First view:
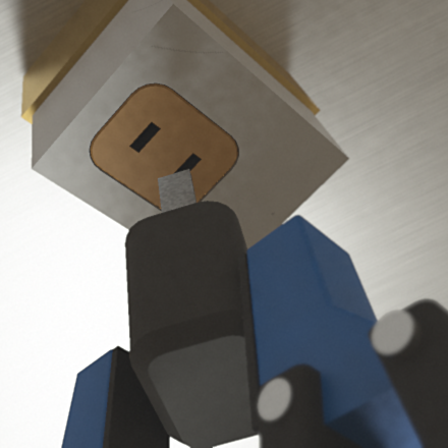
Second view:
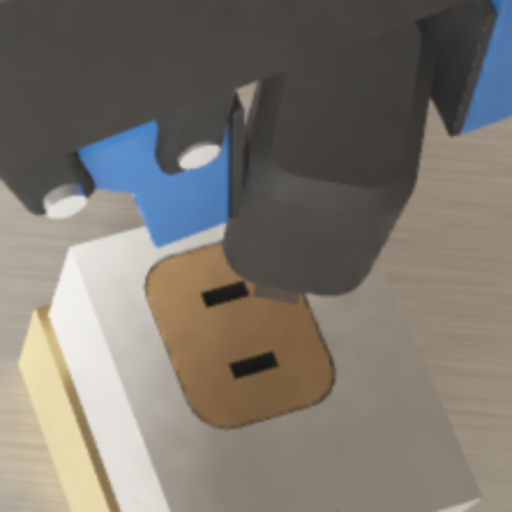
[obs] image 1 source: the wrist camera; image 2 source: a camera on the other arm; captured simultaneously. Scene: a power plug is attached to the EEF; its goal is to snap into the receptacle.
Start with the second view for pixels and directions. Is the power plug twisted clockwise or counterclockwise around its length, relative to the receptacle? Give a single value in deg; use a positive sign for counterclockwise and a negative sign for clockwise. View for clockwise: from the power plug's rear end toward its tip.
-31
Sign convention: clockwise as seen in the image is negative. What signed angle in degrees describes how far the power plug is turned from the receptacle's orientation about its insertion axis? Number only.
-31
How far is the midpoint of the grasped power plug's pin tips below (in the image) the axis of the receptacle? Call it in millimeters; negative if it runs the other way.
-2
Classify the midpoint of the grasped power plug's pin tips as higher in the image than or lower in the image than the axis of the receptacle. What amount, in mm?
higher, 2 mm
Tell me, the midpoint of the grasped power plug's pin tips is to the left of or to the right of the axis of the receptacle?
right
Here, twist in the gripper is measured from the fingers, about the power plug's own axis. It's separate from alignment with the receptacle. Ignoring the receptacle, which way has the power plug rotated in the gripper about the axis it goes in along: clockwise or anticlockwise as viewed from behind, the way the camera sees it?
clockwise
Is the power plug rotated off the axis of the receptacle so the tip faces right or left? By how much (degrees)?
right, 6 degrees
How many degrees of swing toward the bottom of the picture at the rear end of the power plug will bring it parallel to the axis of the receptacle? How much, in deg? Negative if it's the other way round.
-1
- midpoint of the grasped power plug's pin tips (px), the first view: (183, 200)
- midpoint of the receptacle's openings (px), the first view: (166, 152)
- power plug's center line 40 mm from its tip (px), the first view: (210, 358)
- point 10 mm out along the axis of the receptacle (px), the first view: (173, 174)
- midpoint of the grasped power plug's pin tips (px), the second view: (282, 256)
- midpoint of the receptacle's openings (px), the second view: (239, 329)
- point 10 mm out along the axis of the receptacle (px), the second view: (255, 304)
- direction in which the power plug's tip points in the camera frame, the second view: [0.08, 0.28, 0.96]
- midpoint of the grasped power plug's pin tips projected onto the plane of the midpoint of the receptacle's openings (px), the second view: (242, 320)
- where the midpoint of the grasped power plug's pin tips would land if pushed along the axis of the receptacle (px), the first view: (164, 146)
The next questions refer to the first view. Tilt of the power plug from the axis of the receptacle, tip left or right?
right
